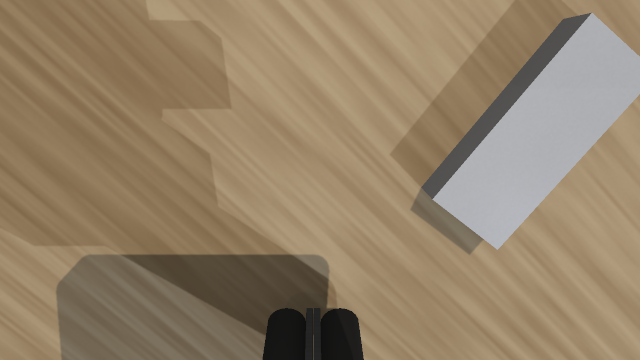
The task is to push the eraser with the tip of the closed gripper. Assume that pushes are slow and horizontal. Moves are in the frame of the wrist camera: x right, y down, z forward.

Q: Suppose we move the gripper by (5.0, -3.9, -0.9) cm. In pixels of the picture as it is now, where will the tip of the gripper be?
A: (510, 190)

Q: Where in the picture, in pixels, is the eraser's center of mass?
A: (530, 135)

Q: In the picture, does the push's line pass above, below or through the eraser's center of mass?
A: Below it

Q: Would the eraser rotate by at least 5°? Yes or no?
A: Yes

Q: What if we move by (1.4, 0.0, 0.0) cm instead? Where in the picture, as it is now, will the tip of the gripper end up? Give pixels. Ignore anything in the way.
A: (364, 334)

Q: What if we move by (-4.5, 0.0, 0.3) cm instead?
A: (152, 330)
